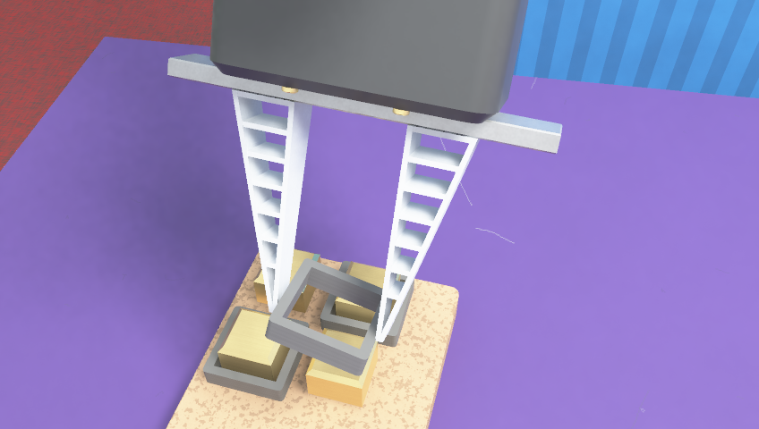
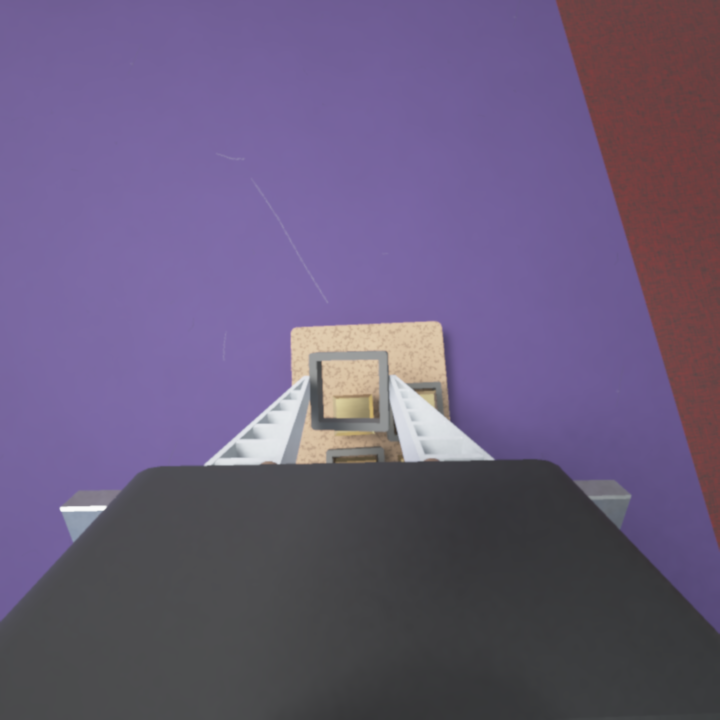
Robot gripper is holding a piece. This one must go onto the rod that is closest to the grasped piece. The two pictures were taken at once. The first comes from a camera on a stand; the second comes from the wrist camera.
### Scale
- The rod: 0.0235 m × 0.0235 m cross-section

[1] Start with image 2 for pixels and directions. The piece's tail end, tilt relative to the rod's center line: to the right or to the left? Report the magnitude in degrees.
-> left, 11.4 deg
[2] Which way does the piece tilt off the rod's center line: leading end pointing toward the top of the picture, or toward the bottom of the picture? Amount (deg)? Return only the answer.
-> up, 11.6 deg
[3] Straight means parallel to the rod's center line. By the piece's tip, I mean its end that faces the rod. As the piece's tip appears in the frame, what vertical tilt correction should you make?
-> Tip tilted down
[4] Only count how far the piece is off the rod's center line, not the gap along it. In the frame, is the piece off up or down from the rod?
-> up
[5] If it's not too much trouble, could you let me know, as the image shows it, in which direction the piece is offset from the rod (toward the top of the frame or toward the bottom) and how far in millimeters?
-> Toward the top of the frame, 13.3 mm
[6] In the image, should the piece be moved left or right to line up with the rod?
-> Right
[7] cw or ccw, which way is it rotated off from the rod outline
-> cw
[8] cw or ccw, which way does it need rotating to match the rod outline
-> ccw
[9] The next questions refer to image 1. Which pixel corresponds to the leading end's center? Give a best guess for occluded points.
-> (328,323)
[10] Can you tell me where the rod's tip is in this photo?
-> (342,354)
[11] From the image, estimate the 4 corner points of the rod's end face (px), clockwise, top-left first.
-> (327,329), (371,340), (358,380), (311,368)
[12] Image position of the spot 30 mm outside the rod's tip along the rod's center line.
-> (340,310)
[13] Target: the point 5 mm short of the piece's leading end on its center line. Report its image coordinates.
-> (331,313)
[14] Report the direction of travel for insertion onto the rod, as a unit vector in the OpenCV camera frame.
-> [0.00, 0.69, 0.72]
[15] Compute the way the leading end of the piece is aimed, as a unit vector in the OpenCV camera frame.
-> [-0.26, 0.75, 0.60]
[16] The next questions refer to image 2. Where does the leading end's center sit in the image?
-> (351,388)
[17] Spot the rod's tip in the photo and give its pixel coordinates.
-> (353,414)
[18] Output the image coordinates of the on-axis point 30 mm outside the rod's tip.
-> (353,416)
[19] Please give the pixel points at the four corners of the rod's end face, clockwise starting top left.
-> (335,398), (369,397), (370,430), (337,432)
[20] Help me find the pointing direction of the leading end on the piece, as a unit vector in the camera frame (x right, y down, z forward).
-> [0.18, -0.06, 0.98]
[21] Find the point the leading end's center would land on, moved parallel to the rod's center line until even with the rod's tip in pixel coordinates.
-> (351,392)
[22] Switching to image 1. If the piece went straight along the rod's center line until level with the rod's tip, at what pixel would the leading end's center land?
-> (333,382)
